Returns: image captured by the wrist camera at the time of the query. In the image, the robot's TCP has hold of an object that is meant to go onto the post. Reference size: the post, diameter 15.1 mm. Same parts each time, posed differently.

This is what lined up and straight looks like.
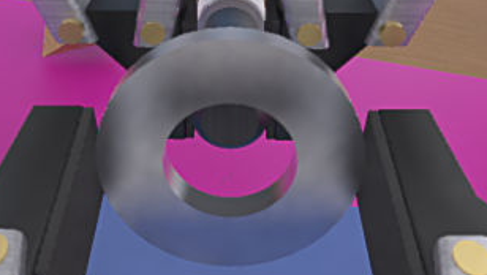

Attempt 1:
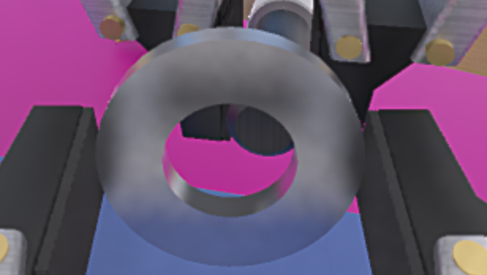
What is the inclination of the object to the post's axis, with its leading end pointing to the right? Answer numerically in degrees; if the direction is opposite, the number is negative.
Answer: -9
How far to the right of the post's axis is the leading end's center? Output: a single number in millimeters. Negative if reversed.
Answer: -5

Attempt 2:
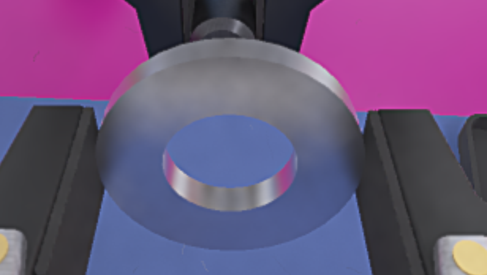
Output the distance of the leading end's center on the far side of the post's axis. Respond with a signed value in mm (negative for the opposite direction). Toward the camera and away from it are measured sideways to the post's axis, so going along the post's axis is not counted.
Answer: 0
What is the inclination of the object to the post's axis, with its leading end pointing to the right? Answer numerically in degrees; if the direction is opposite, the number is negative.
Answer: 0
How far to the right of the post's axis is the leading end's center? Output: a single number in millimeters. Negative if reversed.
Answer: 2

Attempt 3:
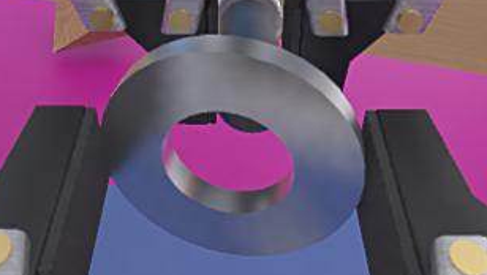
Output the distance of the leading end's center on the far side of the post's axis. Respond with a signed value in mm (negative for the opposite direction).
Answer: 0
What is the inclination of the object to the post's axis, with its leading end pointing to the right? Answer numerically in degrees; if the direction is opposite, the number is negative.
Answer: 11
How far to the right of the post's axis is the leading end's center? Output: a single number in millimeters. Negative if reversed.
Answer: -4

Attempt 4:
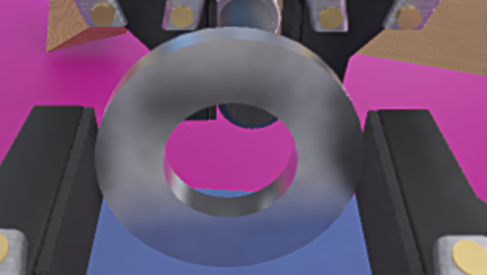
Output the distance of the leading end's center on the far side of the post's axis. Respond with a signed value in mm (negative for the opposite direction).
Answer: 1
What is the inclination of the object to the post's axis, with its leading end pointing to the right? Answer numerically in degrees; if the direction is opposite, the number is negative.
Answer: -2
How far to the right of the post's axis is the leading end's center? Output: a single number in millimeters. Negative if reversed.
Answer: -5

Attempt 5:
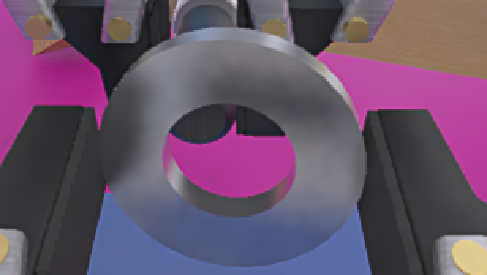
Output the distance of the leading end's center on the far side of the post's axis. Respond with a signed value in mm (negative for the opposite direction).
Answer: 0
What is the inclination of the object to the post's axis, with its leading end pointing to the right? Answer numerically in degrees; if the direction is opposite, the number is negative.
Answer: 6
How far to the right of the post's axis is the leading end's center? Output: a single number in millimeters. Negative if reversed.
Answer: 7

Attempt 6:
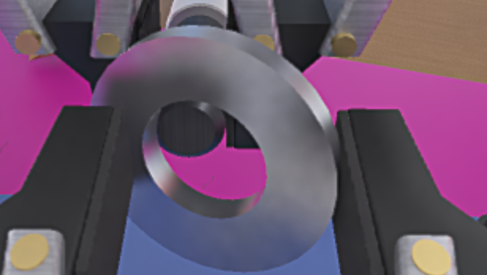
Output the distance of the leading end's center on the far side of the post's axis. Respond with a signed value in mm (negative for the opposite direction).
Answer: -3
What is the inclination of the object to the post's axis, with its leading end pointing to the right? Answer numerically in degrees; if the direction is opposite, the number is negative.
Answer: 20
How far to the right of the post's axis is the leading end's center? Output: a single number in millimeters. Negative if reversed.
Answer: 5

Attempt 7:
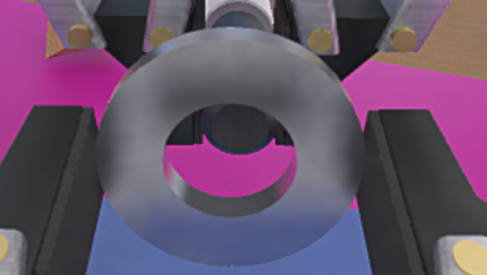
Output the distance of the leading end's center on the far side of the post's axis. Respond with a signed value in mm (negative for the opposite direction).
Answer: -1
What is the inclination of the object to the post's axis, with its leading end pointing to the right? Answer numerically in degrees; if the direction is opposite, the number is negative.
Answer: 0
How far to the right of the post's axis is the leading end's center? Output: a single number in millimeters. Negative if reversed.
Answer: -2
